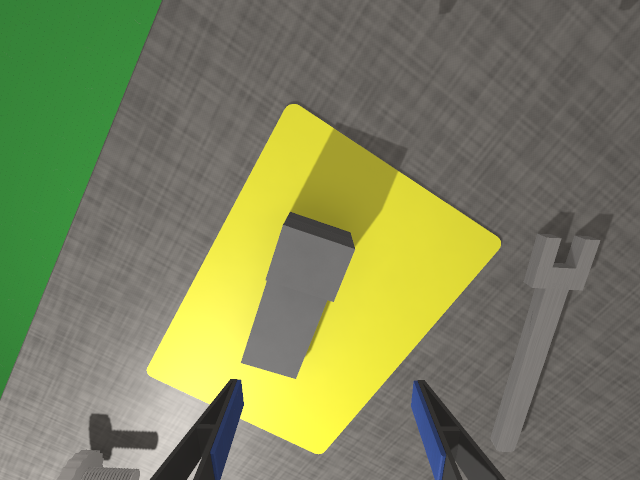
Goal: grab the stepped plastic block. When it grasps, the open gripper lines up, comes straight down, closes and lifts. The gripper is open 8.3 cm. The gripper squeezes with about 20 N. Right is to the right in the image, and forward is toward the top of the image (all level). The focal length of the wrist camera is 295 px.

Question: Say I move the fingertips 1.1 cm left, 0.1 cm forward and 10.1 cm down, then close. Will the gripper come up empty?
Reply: Yes.
